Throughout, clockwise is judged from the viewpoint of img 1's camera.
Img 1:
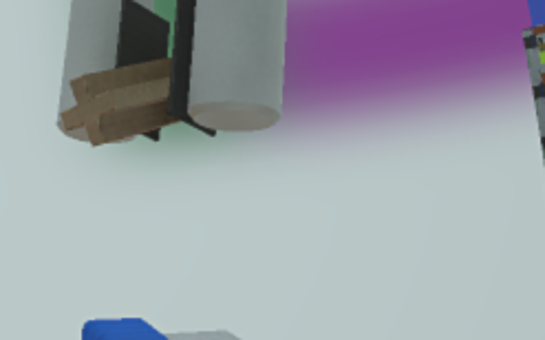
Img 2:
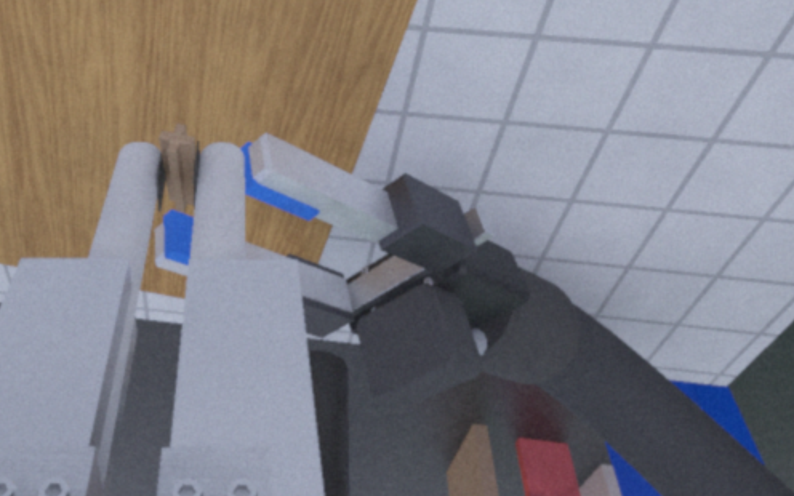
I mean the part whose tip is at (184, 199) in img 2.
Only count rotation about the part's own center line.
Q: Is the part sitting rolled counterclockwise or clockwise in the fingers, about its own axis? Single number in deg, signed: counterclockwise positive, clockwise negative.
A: 13
